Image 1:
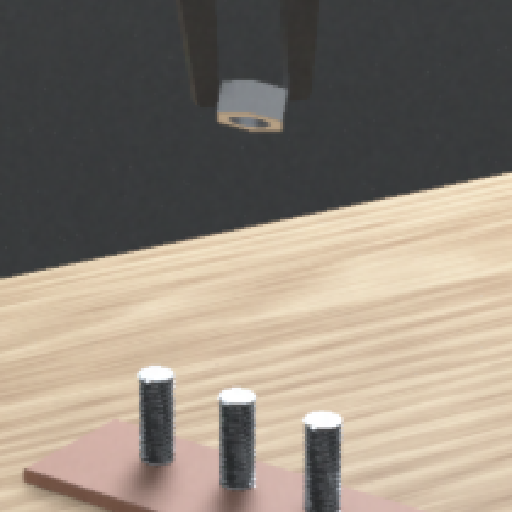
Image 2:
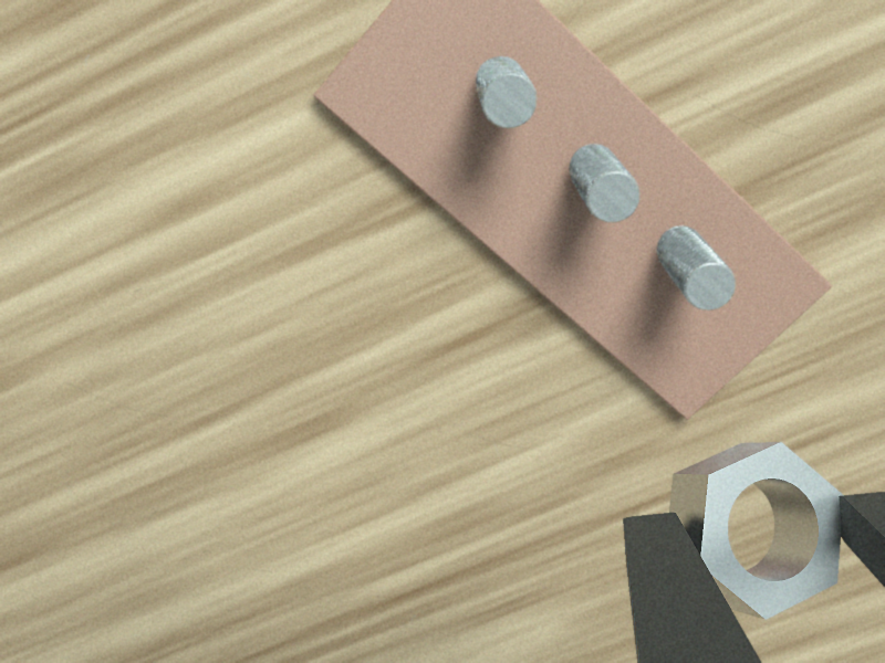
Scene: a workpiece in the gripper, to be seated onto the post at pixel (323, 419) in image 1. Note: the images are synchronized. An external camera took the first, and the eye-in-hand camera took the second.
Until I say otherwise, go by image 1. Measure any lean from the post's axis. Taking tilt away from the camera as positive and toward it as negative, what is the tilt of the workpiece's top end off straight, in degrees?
+30°

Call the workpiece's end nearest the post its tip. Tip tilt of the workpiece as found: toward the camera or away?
As found, the tip is tilted 30° toward the camera.

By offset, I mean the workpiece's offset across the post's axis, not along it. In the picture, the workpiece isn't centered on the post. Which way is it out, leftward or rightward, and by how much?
Leftward, 19.1 mm

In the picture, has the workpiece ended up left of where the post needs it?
Yes

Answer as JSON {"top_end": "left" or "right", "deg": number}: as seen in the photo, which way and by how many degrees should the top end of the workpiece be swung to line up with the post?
{"top_end": "left", "deg": 8}

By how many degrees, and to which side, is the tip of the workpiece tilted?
8° to the left
